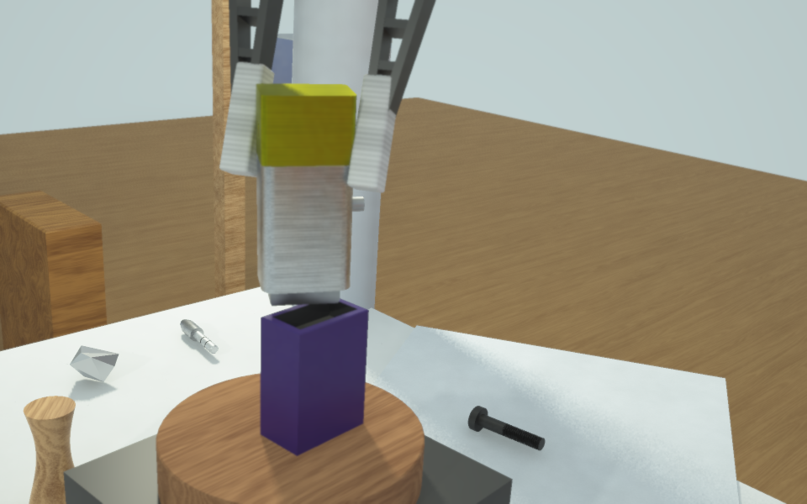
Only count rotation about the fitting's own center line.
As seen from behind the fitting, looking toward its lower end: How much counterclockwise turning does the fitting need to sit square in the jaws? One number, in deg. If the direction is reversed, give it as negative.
-29
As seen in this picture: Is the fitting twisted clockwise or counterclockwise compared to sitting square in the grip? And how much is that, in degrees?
29° counterclockwise
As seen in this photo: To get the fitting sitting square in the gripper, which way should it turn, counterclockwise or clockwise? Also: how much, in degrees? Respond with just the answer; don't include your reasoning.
29° clockwise
